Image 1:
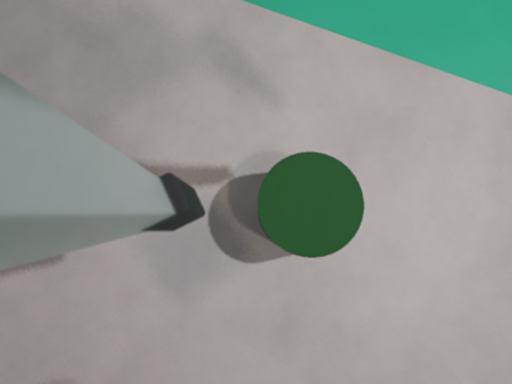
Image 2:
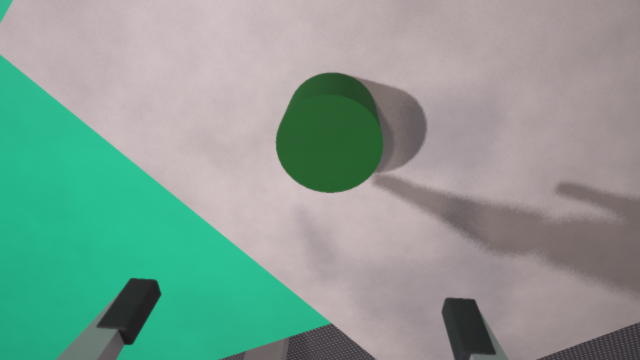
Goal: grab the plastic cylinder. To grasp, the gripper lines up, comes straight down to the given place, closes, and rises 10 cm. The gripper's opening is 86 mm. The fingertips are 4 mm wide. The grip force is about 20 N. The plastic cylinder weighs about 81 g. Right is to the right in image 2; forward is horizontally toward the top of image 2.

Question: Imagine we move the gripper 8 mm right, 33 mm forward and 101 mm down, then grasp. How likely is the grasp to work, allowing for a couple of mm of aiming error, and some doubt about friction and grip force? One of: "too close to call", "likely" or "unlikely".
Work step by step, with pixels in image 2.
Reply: Open fingertips: (250, 88) and (422, 94)
Their height above the table: 23 mm
Way in: clear.
The fingers overlap it by 19 mm from their tips.
They meet a corner or a slope.
That's too steep for friction to hold.
Answer: unlikely
